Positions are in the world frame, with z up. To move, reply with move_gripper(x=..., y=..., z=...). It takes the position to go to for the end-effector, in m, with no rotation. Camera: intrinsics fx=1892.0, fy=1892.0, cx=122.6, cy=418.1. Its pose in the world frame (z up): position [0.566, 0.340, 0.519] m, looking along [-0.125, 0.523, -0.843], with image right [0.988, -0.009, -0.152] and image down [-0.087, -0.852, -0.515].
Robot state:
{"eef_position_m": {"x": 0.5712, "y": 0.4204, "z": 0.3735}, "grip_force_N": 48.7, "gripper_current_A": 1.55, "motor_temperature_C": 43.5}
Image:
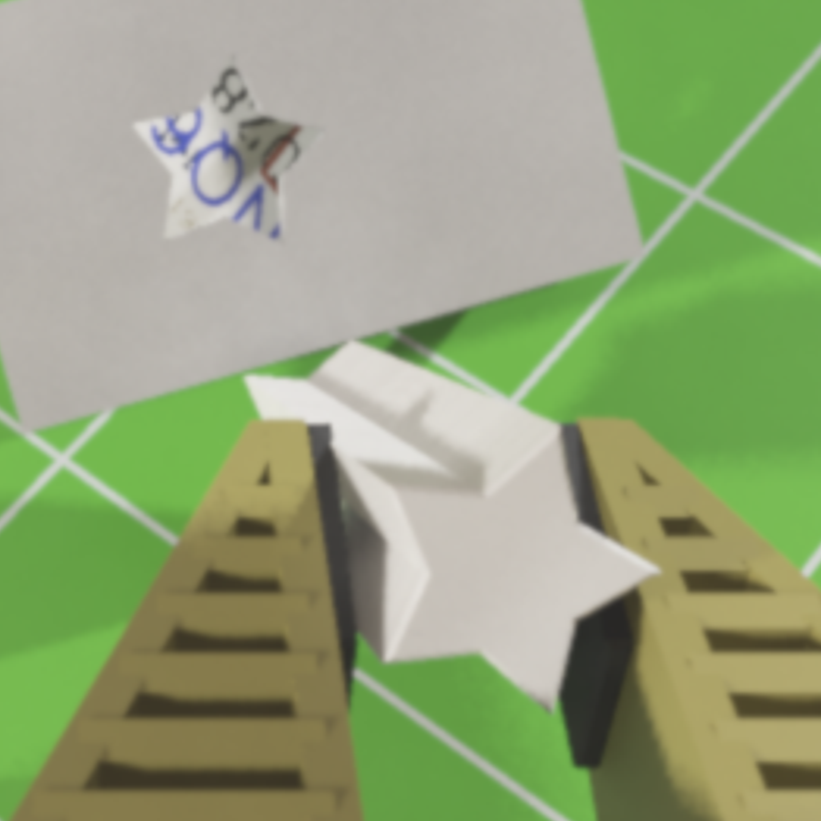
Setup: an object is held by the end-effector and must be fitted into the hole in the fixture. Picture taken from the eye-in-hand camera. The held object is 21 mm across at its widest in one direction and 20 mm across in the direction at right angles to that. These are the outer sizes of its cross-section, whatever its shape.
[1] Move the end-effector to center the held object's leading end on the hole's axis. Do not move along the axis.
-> move_gripper(x=0.5646, y=0.4453, z=0.3942)
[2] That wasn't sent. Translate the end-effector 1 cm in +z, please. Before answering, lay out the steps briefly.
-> Now at {"x": 0.5712, "y": 0.4204, "z": 0.3735}
Move by {"x": 0.0000, "y": 0.0000, "z": 0.0100}
x: 0.5712 + 0.0000 = 0.5712
y: 0.4204 + 0.0000 = 0.4204
z: 0.3735 + 0.0100 = 0.3835
Answer: move_gripper(x=0.5712, y=0.4204, z=0.3835)
